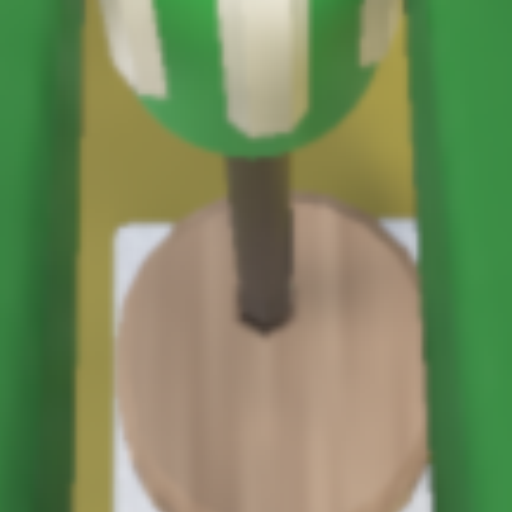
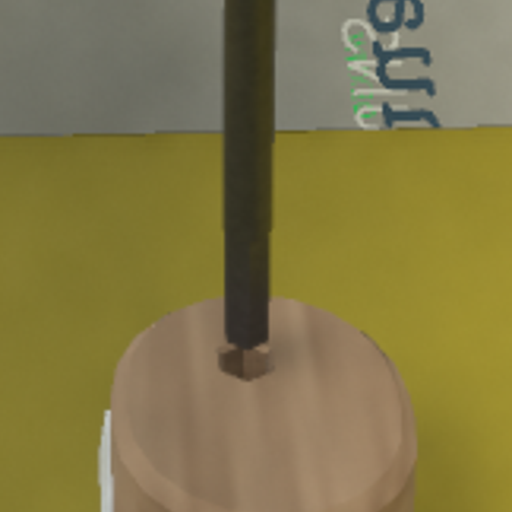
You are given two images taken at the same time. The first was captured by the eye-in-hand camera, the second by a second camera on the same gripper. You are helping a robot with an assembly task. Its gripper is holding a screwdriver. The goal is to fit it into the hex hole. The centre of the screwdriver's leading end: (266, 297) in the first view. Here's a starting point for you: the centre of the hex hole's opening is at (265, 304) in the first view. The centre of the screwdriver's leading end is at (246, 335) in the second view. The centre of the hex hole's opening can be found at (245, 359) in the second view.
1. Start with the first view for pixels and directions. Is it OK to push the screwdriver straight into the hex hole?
Yes. It's lined up and straight, so guide it straight in.
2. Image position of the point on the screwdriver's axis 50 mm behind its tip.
(256, 125)
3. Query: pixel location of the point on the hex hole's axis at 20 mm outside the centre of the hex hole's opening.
(265, 236)
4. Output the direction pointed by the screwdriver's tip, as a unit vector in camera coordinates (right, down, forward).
[0.01, 0.34, 0.94]
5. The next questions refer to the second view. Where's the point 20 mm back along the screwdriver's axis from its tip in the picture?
(248, 110)
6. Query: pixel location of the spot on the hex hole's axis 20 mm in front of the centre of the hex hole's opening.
(249, 130)
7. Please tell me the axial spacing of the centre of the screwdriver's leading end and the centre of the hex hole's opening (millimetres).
2.2 mm
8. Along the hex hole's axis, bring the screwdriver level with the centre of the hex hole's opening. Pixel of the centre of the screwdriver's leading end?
(245, 359)
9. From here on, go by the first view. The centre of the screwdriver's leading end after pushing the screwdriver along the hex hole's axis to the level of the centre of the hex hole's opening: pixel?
(266, 304)
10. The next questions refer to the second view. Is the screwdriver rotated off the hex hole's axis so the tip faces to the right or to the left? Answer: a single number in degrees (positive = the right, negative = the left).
0
